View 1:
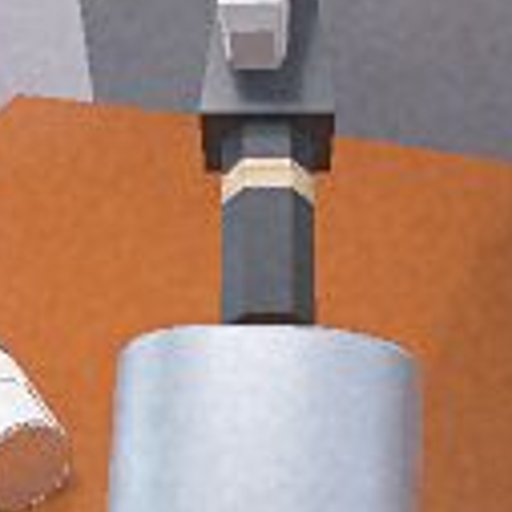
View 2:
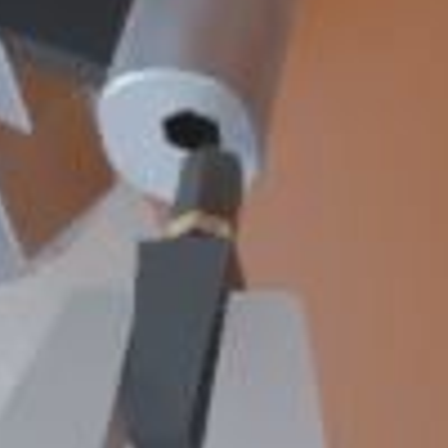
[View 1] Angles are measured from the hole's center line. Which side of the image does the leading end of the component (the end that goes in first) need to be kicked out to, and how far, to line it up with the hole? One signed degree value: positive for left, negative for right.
3°
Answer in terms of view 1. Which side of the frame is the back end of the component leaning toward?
Left
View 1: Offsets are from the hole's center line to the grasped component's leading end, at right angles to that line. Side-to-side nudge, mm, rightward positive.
-1.3 mm
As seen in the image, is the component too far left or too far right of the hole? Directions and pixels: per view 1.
Too far right
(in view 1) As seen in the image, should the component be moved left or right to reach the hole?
Left
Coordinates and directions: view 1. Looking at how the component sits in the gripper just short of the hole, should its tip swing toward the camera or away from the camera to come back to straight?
Its tip should swing 4° away from the camera.
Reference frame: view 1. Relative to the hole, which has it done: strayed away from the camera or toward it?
away
